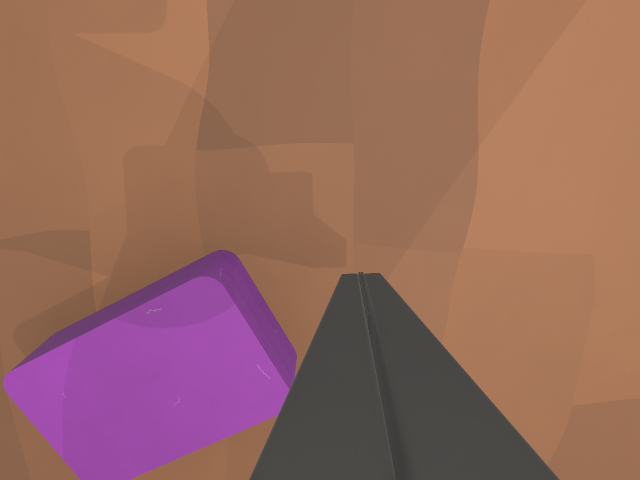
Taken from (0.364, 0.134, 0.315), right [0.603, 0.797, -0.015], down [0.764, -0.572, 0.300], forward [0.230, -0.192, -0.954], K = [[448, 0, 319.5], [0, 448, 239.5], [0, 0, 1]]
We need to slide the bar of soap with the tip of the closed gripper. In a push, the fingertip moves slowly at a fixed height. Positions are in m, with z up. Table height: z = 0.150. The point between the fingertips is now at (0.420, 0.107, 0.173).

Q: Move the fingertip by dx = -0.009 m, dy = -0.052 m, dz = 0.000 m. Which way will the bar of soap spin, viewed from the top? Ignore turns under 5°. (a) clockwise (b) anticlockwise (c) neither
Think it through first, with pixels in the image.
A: The push goes from (360, 287) to (228, 348).
In the image, it goes mostly left.
The center of mass is at (161, 370). Projected to the push's height, it's at (152, 385).
The push's line passes through the center of mass.
Pushing left, through the center of mass, slides it with almost no turn.
Answer: c
